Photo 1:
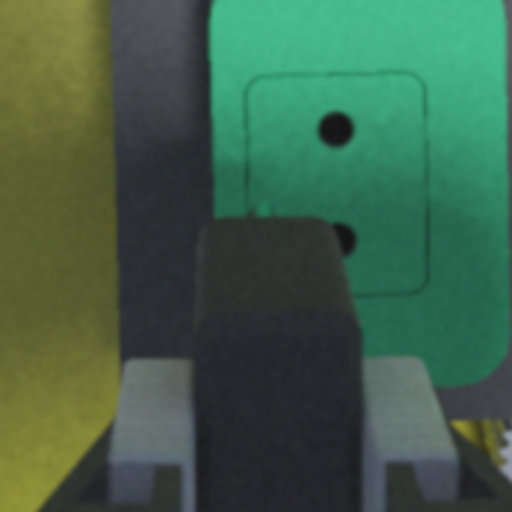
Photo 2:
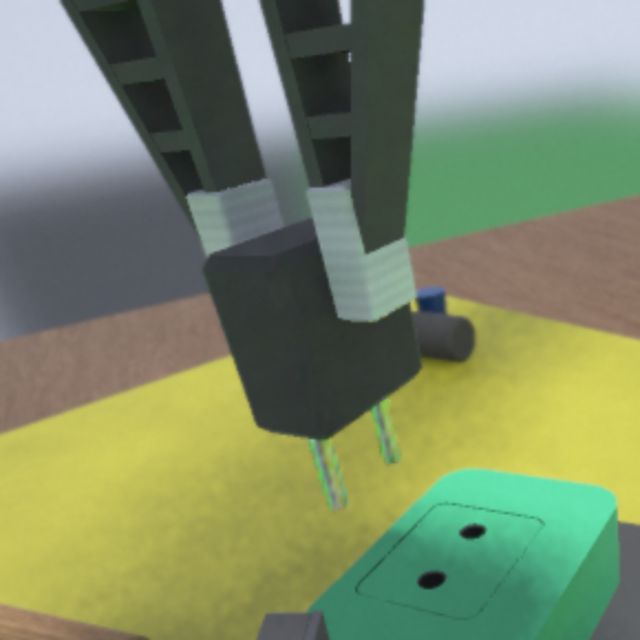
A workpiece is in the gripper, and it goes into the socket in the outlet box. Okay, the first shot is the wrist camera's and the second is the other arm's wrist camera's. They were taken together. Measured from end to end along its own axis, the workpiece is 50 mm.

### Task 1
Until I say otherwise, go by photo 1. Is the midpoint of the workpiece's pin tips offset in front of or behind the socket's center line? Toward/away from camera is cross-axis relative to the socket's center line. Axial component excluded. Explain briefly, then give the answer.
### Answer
Photo 1: tip at [262, 278], socket at [337, 185]
Photo 2: tip at [366, 482], socket at [453, 554]
Let g be the gap along the axis, d the offset away from photo 1's camera, and s the offset to the right in photo 1
s ≈ -14.4 mm
In photo 1 it looks 9.7 mm out along the axis: 0.33 g + 0.94 d + 0.1 s = 9.7
In photo 2 it looks 18.6 mm out along the axis: 0.82 g - 0.51 d - 0.26 s = 18.6
Solving: g = 20.9 mm, d = 4.5 mm
Final answer: Behind
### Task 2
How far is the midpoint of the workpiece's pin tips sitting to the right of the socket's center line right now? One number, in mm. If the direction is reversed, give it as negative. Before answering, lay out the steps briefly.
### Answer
Tip at [262, 278], socket at [337, 185]
Gap along the axis ≈ 20.9 mm
Pushed straight in, it lands at [258, 226]
Its miss has a component of 85.1 px to the left
Scale that way ≈ 5.9 px/mm
Offset = 85.1 / 5.9 = 14.4 mm
Final answer: -14.4
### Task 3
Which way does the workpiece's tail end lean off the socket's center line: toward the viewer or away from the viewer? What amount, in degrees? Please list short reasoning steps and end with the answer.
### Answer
If it were straight, the workpiece would be seen about 23° from end-on
It's seen about 23° from end-on
Its tail end leans 23 - 23 = 0°
Final answer: 0°
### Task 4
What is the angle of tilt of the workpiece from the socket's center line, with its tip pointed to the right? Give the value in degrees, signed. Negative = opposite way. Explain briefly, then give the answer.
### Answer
Tip at [262, 278]
50 mm back along its center line: [279, 473]
If it were straight, that would be at [277, 473]
The difference has a component of 1.8 px to the right
At about 9.38 px/mm, that's 1.8 / 9.38 = 0.2 mm
Its tail end leans asin(0.2 / 50) = 0° that way
Final answer: 0
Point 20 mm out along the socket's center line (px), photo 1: [350, 229]
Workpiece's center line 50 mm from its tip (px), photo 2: [300, 232]
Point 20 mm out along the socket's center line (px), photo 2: [438, 478]
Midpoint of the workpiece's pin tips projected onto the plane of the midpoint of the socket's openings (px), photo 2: [387, 560]
